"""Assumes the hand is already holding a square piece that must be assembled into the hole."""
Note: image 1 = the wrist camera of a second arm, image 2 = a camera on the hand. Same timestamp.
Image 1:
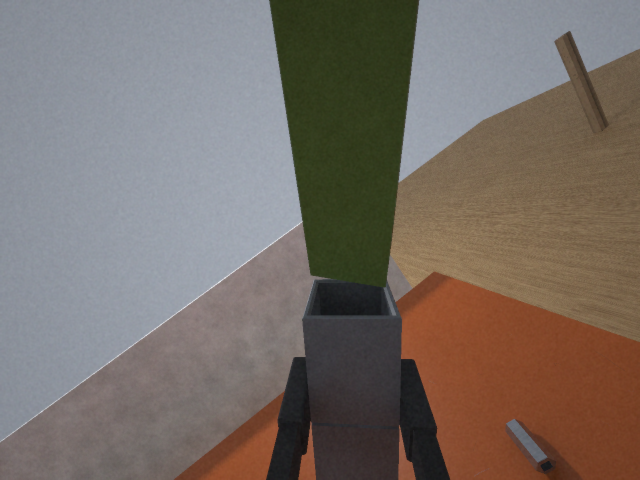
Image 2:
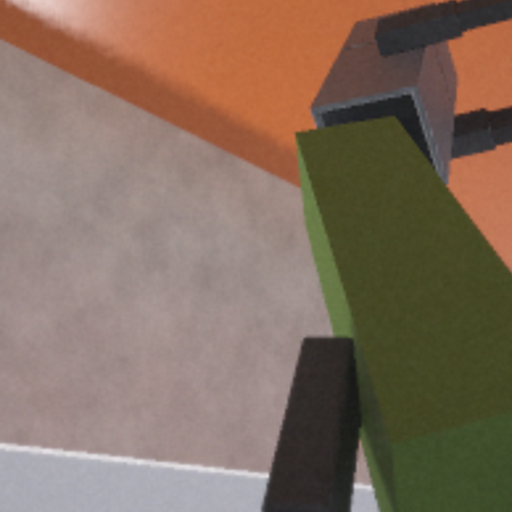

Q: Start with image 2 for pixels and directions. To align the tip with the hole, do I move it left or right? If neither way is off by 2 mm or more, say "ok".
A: right

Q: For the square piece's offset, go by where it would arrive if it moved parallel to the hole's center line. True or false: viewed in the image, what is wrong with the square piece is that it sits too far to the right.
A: False

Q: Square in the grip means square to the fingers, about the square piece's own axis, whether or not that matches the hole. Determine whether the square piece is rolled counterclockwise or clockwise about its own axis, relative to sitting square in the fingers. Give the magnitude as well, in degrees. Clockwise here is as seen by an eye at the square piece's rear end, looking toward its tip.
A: 1° counterclockwise

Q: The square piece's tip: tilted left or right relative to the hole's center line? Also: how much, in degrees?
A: 19° left

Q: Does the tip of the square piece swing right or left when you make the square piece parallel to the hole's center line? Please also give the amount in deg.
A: 19° right

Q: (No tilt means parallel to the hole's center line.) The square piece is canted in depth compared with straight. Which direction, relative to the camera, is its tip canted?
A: Away from the camera

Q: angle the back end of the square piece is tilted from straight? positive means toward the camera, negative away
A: +14°

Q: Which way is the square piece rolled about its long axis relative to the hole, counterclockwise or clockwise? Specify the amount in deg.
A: 13° clockwise

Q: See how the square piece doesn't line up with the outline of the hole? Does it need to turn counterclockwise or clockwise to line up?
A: counterclockwise

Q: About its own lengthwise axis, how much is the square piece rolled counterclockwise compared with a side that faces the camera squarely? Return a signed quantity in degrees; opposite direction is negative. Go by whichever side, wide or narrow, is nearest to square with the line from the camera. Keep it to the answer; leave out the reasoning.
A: -17
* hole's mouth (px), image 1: (350, 295)
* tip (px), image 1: (353, 256)
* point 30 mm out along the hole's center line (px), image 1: (347, 221)
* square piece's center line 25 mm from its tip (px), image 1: (353, 202)
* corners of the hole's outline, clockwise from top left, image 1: (318, 281), (381, 280), (392, 314), (310, 314)
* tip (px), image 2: (349, 170)
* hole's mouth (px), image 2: (378, 147)
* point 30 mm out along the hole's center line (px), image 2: (361, 207)
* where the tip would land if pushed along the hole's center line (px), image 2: (359, 144)
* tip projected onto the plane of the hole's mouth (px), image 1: (354, 288)

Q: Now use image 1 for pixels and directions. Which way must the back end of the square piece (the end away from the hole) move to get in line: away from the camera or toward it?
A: Away from the camera

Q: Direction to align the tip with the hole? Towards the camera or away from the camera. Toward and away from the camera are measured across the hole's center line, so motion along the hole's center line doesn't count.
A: towards
